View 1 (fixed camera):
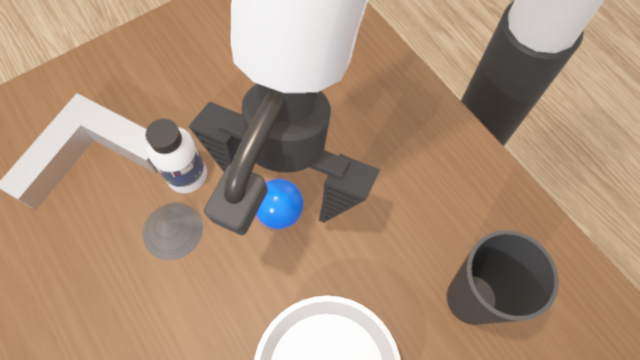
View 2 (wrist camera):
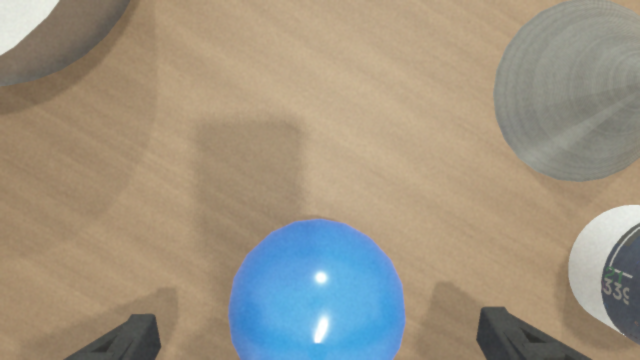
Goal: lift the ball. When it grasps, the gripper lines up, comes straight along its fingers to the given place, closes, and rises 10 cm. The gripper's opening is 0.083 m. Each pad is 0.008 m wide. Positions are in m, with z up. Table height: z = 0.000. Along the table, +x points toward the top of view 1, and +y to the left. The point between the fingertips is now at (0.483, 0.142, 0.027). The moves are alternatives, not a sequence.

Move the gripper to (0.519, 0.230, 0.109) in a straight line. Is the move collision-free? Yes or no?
No

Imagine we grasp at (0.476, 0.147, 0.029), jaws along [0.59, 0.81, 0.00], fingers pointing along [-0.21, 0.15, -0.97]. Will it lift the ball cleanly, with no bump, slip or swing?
Yes

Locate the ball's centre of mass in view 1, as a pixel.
(278, 204)

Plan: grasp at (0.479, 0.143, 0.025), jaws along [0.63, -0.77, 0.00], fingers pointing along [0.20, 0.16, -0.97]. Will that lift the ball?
Yes

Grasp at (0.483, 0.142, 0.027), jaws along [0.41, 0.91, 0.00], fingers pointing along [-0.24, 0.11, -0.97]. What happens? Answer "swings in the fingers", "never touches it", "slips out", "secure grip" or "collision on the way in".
secure grip

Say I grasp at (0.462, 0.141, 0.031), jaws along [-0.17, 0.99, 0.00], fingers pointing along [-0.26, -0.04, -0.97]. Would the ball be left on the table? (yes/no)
yes
